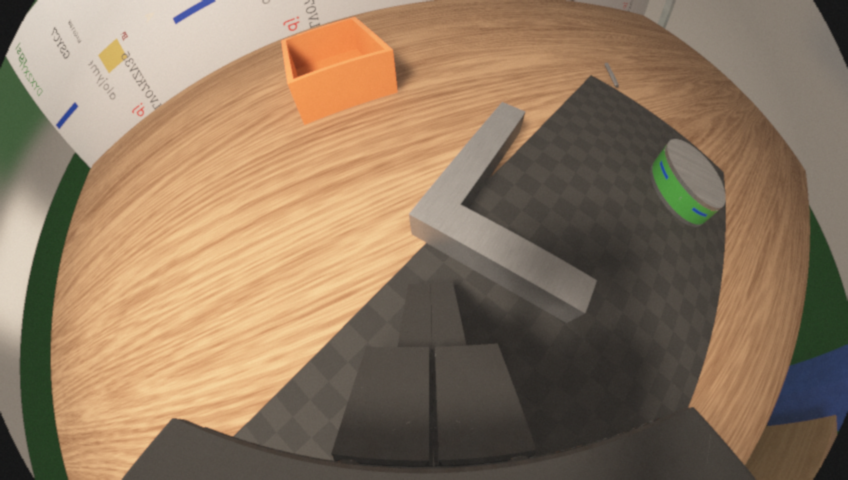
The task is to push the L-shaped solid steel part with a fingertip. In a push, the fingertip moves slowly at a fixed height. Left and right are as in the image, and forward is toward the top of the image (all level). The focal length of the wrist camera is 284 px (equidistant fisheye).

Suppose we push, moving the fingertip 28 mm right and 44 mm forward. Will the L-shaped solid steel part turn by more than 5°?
No
